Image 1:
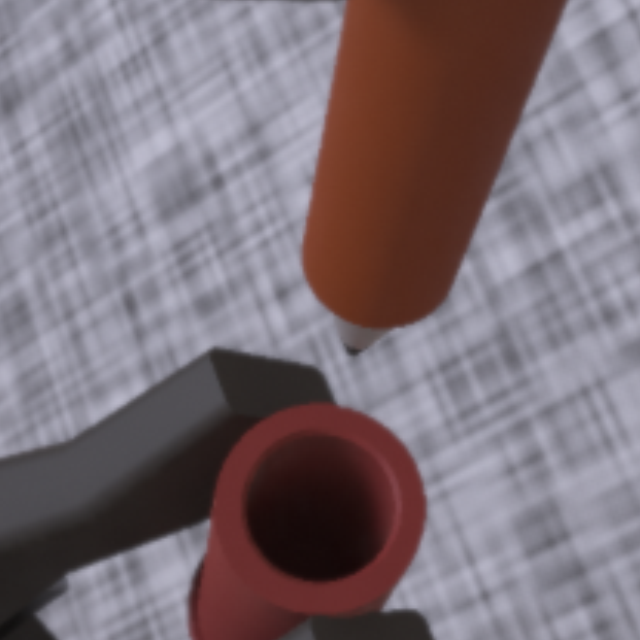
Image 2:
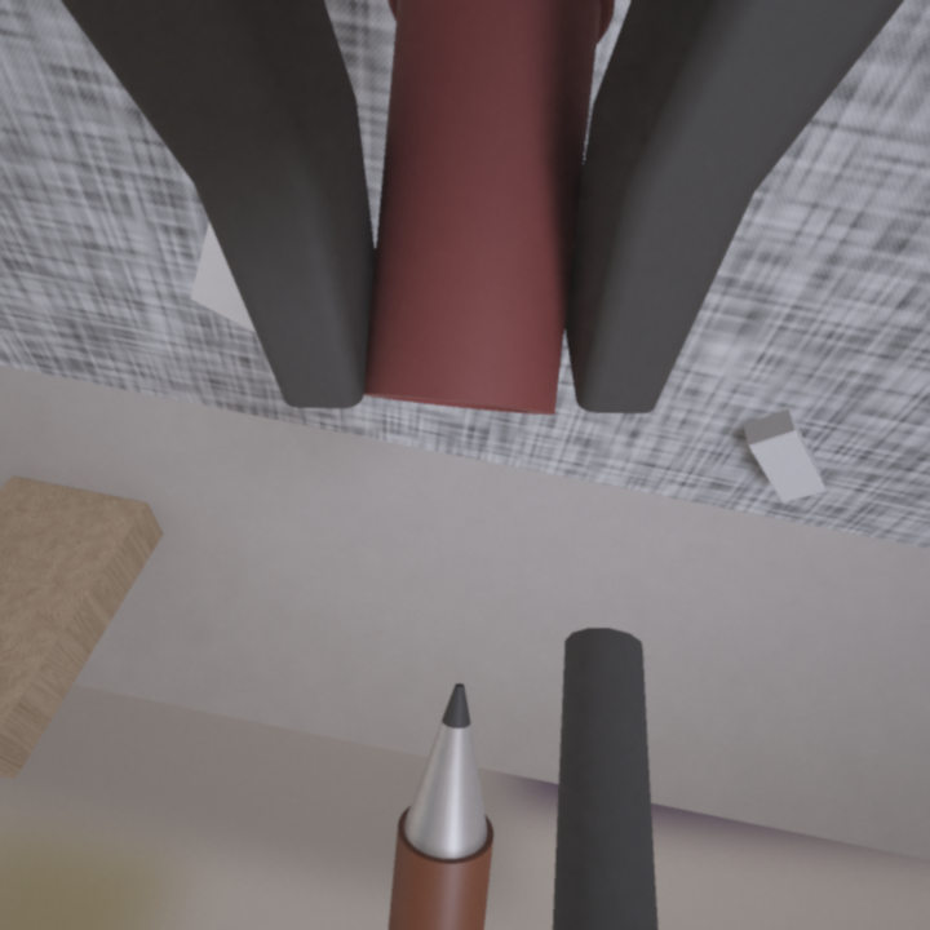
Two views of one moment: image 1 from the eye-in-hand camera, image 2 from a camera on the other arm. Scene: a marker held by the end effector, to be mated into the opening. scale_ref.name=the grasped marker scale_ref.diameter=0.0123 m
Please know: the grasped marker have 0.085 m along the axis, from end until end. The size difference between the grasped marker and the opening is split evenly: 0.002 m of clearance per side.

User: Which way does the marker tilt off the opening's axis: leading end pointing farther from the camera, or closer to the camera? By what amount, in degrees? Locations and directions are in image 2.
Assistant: 1 deg farther

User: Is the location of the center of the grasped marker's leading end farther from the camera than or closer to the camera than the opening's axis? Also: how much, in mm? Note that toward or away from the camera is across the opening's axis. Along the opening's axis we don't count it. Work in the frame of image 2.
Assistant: 0.2 mm farther

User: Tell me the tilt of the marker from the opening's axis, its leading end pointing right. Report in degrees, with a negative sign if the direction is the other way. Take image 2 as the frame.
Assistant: 0
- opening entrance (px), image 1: (322, 504)
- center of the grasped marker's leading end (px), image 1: (352, 350)
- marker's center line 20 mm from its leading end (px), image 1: (382, 249)
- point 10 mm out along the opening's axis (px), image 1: (332, 476)
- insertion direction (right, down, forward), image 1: [-0.22, 0.52, 0.83]
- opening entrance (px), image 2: (458, 405)
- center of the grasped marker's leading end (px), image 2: (459, 685)
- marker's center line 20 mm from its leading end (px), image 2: (444, 837)
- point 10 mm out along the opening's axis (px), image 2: (450, 486)
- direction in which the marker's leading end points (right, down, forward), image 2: [0.10, -0.99, -0.05]
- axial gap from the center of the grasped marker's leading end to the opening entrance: 34.9 mm
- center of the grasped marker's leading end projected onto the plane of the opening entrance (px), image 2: (489, 408)
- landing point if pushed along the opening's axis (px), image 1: (311, 473)

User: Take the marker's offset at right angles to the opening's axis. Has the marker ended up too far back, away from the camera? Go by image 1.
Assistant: Yes

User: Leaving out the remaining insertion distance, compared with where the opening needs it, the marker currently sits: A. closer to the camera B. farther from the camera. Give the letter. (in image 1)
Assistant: B

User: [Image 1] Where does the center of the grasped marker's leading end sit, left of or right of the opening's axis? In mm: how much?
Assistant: 2.2 mm left

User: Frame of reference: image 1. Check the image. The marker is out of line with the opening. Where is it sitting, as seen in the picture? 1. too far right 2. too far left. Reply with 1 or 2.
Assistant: 2
